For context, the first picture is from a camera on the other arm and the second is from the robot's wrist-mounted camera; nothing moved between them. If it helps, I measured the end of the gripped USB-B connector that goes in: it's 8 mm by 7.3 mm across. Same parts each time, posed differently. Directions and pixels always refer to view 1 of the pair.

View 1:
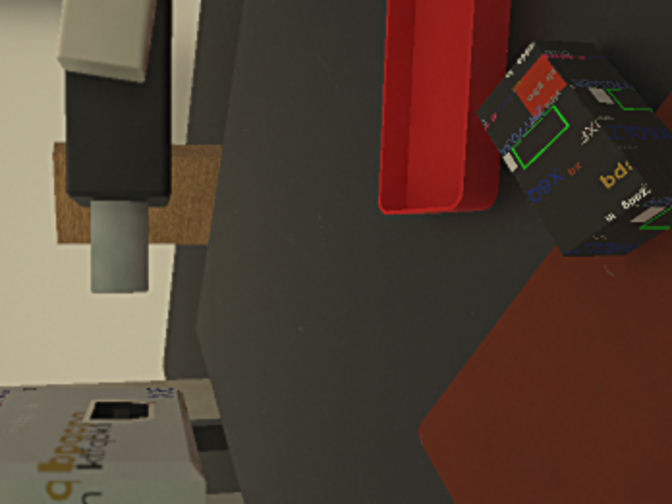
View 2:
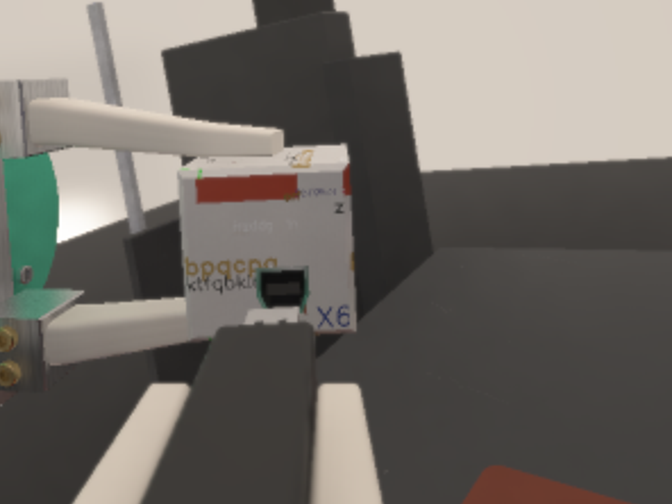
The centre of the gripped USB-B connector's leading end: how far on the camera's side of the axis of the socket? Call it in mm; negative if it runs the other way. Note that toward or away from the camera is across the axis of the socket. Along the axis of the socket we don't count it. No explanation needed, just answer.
0
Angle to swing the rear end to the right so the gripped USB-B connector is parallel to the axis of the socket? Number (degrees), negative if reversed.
-0.1
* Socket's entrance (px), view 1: (120, 410)
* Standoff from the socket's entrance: 16 mm

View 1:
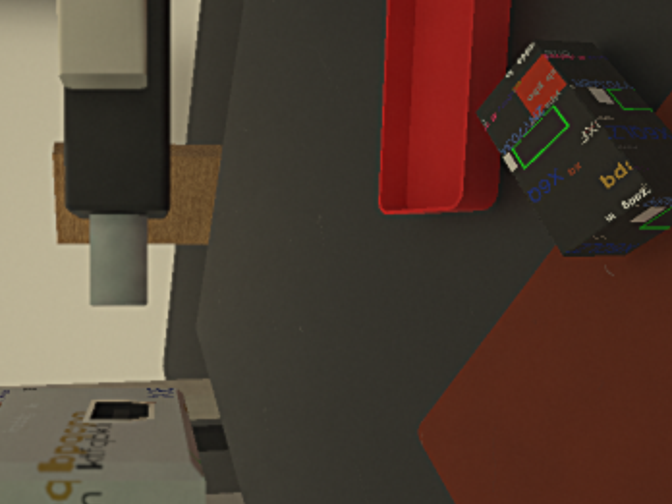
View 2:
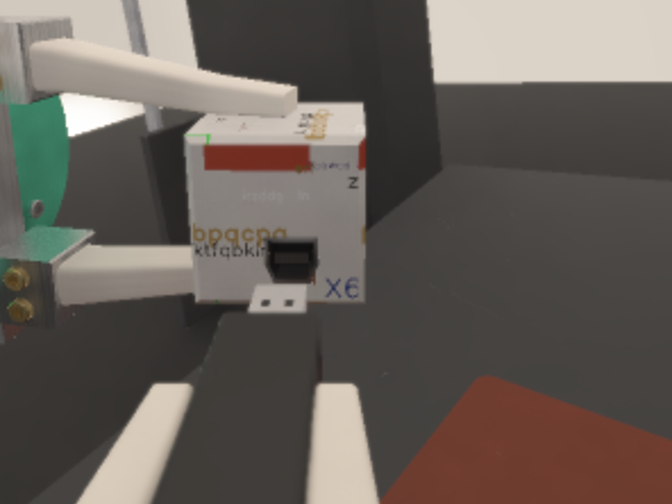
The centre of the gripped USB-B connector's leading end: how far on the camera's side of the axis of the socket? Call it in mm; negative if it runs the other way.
0
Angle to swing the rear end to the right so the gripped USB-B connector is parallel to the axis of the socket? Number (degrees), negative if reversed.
0.0
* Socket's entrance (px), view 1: (120, 410)
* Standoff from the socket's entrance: 15 mm

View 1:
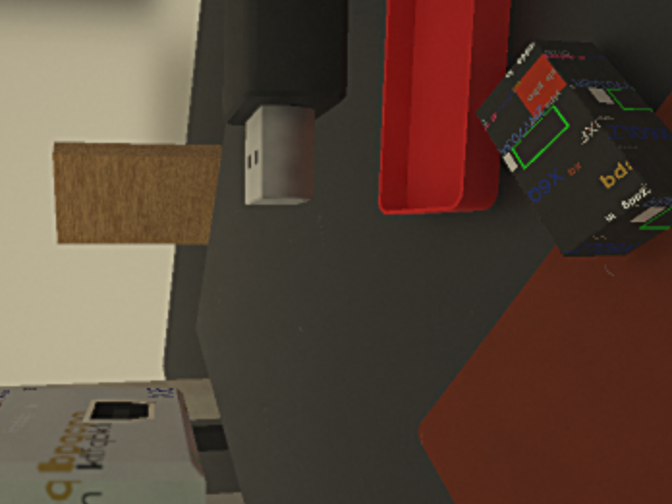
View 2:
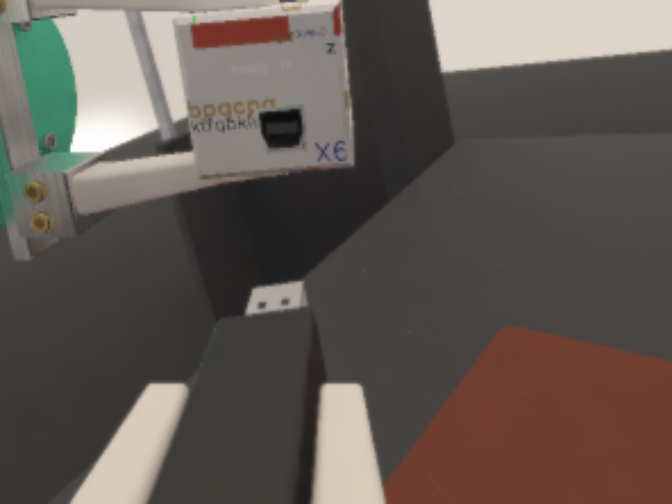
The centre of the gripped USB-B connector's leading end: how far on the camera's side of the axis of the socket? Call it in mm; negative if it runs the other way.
-3
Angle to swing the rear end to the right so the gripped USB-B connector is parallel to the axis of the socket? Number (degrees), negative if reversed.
0.0
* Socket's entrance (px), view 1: (120, 410)
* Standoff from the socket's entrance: 29 mm

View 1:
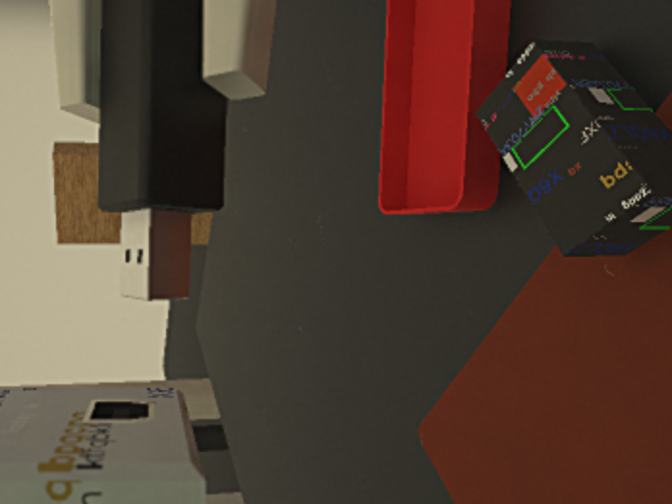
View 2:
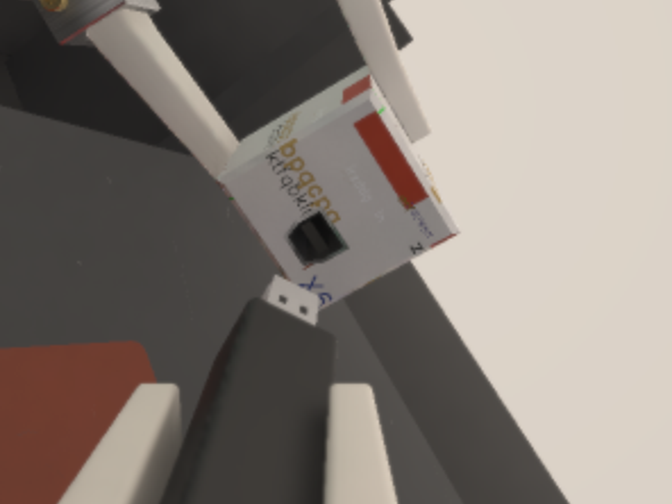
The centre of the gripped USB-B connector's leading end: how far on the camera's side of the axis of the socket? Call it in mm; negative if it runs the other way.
-1
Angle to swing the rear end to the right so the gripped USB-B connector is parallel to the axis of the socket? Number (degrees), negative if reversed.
-1.4
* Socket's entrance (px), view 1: (120, 410)
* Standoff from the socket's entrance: 15 mm

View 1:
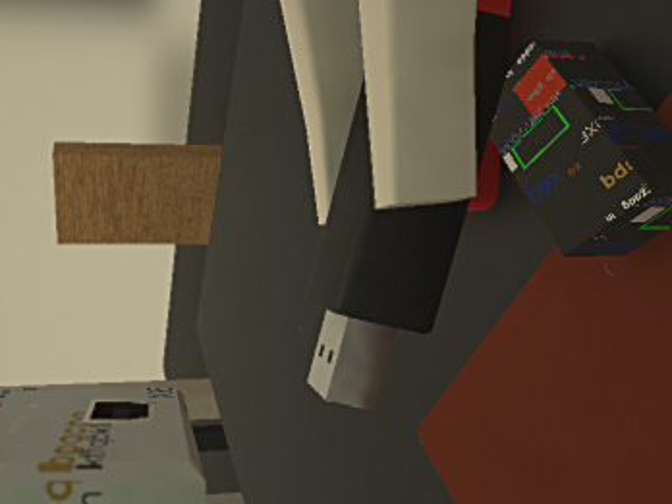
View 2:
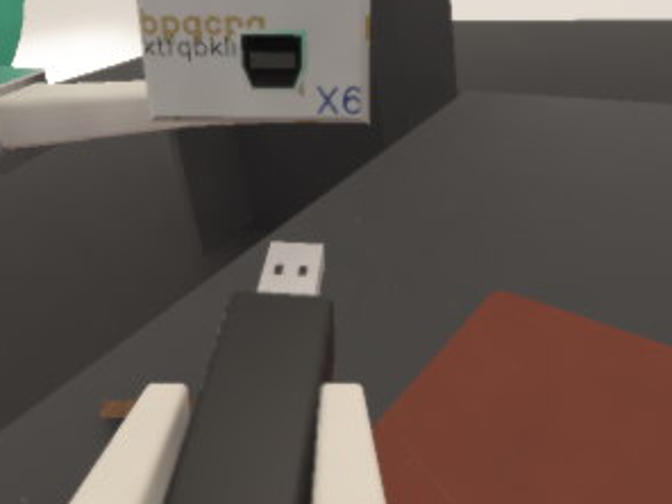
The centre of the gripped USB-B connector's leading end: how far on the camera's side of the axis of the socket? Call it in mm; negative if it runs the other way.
-8
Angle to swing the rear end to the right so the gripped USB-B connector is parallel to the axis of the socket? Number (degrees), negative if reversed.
-13.2
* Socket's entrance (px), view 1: (120, 410)
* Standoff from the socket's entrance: 1 mm
